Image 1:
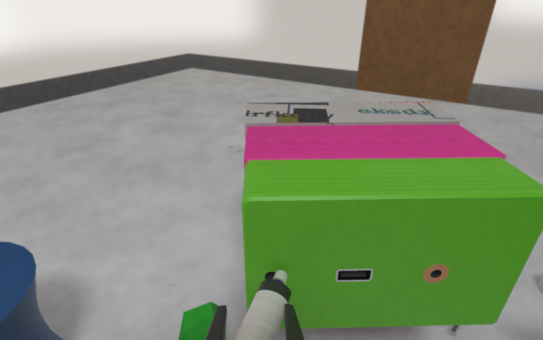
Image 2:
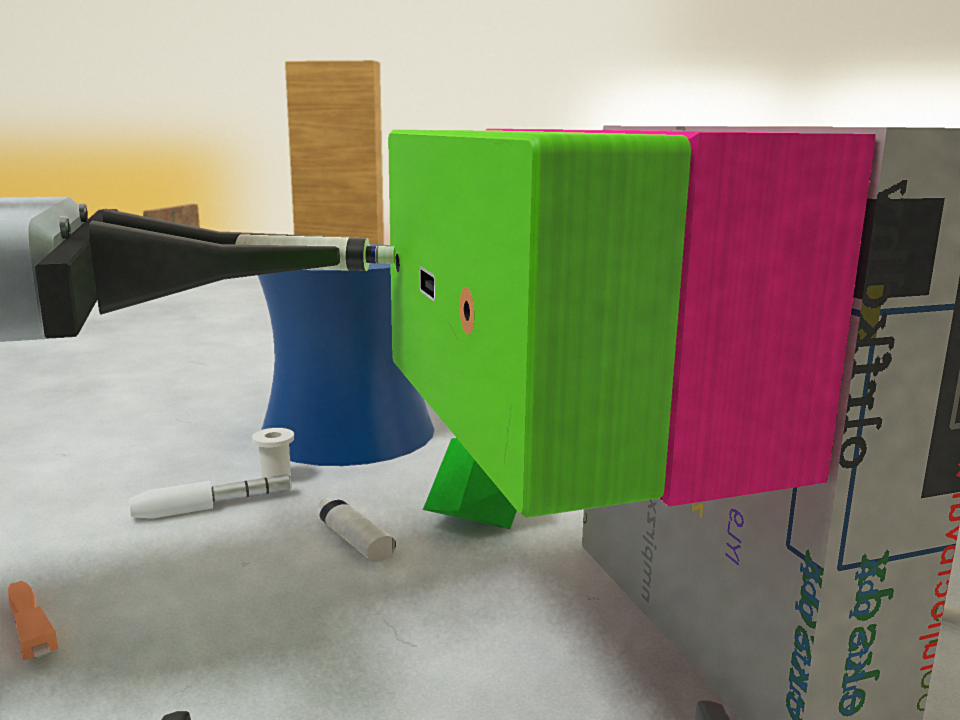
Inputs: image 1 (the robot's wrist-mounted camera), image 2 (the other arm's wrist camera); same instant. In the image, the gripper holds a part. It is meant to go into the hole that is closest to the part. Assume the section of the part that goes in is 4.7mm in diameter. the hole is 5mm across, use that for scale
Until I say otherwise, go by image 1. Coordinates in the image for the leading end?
[281, 274]
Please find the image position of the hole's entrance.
[271, 276]
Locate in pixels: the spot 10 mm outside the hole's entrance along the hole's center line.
[272, 298]
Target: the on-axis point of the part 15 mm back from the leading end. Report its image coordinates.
[268, 306]
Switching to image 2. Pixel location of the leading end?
[394, 255]
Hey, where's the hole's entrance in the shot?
[397, 263]
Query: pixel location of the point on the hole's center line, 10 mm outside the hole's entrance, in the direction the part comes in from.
[361, 264]
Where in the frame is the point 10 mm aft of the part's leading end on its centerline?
[357, 254]
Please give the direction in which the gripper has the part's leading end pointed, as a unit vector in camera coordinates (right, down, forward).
[1.00, 0.03, -0.02]
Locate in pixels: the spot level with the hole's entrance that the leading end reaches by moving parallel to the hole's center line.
[400, 255]
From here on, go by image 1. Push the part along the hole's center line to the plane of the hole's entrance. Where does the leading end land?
[281, 271]
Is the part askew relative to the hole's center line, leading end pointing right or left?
right
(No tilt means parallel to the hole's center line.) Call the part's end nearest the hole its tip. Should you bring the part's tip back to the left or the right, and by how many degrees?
The left, 20°
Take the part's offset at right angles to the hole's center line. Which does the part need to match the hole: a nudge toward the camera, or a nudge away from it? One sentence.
It needs a nudge away from the camera.
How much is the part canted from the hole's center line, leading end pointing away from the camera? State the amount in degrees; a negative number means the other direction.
2
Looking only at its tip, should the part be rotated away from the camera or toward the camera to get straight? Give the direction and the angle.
Toward the camera, 2°
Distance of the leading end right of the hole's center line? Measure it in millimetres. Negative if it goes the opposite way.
4
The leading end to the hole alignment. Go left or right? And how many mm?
4 mm left
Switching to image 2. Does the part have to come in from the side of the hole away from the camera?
No
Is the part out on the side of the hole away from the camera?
No
